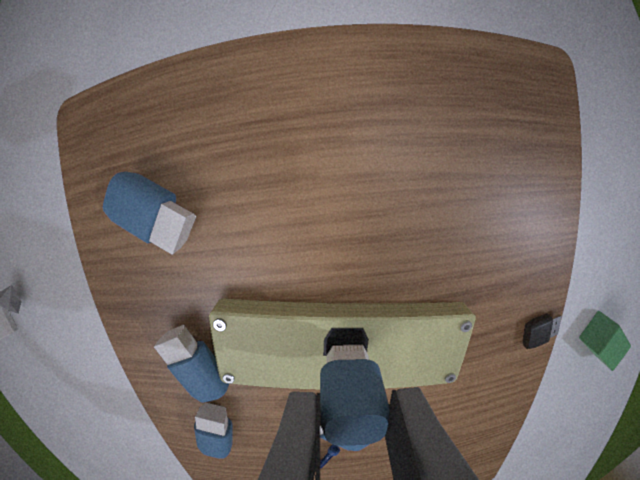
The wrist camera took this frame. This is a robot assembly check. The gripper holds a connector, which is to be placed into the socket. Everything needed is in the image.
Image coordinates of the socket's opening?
(346, 342)
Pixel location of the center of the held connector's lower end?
(347, 357)
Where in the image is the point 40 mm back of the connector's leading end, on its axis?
(356, 431)
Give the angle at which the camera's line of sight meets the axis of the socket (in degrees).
36°
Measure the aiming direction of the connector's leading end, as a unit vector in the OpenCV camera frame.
[0.00, -0.28, 0.96]
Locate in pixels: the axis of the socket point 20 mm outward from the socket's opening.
(350, 371)
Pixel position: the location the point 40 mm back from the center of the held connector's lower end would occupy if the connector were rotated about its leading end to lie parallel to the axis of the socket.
(356, 431)
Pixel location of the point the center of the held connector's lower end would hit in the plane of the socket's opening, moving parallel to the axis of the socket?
(345, 345)
